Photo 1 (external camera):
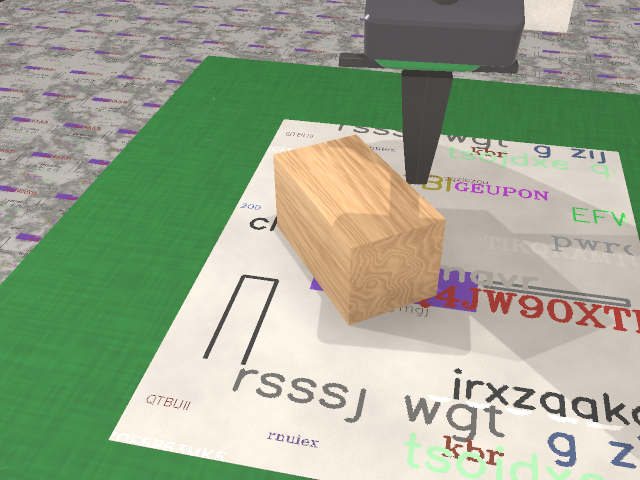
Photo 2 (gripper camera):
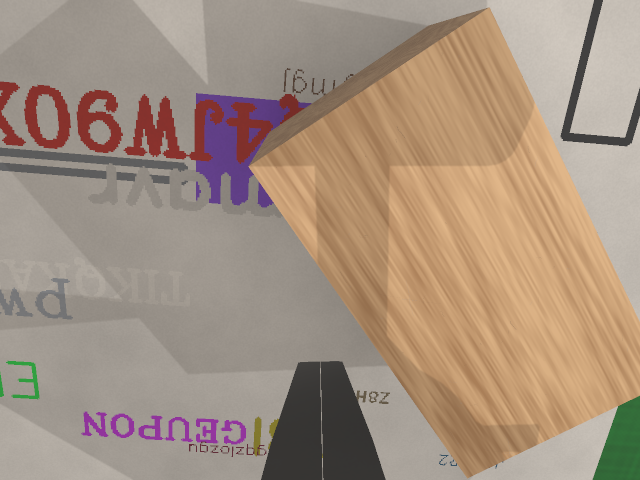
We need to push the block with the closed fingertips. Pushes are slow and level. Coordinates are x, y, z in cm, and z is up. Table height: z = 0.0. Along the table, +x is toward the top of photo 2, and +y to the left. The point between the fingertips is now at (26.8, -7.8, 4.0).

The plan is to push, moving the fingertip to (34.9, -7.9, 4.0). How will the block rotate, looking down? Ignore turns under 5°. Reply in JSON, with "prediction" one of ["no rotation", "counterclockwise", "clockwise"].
{"prediction": "clockwise"}

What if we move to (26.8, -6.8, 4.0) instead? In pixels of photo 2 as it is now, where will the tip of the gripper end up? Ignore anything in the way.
(287, 366)

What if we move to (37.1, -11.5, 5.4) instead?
(482, 13)

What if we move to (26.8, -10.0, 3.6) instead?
(387, 359)

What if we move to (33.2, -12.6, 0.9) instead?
(461, 150)
